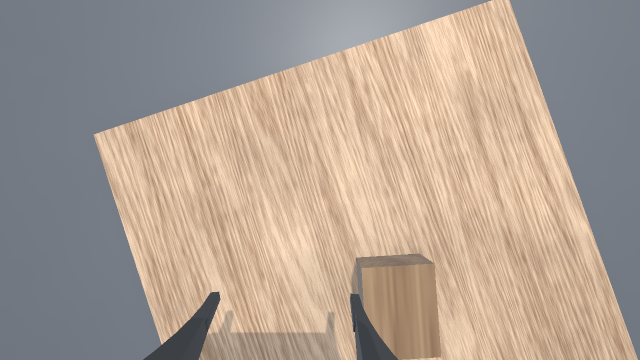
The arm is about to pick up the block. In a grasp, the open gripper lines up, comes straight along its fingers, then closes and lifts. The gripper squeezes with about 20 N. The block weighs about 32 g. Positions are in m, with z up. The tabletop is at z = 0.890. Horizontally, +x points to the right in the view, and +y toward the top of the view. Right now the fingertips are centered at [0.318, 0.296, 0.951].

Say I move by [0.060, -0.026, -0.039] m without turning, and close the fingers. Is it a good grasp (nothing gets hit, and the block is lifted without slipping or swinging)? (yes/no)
yes
